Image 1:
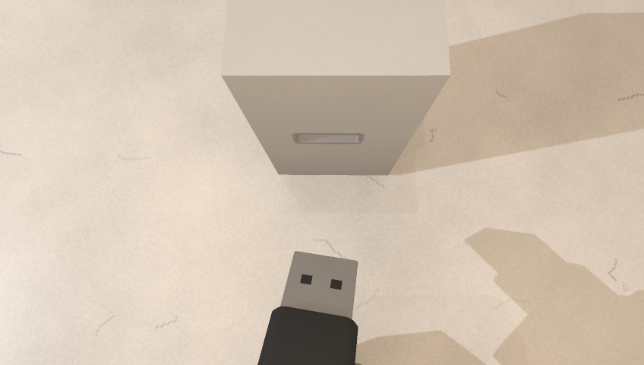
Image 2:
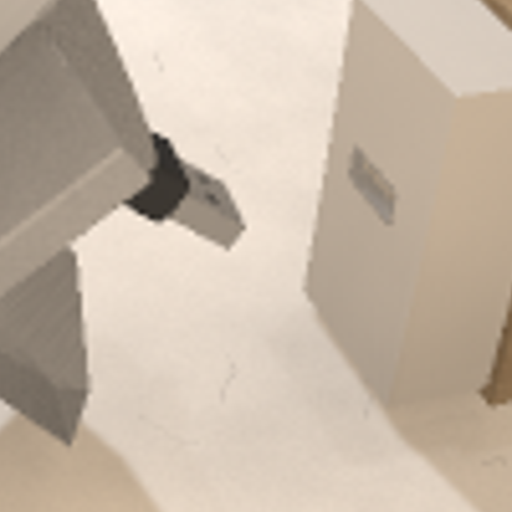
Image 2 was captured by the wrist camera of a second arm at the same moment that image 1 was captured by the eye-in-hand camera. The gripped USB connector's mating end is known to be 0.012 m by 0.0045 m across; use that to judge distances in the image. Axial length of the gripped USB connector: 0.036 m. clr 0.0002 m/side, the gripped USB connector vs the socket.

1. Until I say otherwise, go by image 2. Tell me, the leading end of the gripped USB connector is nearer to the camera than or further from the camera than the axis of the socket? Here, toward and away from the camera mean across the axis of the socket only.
Further
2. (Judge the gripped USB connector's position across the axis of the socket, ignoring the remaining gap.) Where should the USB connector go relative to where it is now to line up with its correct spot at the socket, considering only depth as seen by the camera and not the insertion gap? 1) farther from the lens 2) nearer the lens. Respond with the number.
2
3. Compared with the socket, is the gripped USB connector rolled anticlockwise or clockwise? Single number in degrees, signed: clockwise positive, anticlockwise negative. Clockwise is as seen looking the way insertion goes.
1
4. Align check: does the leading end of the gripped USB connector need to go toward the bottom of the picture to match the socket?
No
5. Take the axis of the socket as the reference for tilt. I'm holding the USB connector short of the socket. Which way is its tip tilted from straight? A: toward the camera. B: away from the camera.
B
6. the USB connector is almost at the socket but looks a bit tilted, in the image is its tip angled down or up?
its tip is angled down.
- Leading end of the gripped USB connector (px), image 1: (325, 261)
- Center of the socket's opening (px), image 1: (327, 138)
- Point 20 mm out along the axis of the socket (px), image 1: (326, 240)
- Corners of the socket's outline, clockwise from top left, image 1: (295, 134), (360, 134), (358, 142), (297, 142)
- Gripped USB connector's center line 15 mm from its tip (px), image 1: (311, 339)
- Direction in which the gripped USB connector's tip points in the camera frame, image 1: [0.16, -0.68, 0.71]
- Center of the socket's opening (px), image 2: (372, 184)
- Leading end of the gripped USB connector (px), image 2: (226, 216)
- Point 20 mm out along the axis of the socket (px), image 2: (253, 203)
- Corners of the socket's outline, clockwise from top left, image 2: (355, 148), (394, 194), (388, 222), (350, 176)
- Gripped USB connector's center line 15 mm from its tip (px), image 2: (148, 173)
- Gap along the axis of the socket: 24.0 mm
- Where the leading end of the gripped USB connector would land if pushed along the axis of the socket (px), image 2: (369, 193)
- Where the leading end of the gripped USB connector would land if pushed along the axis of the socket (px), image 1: (326, 141)
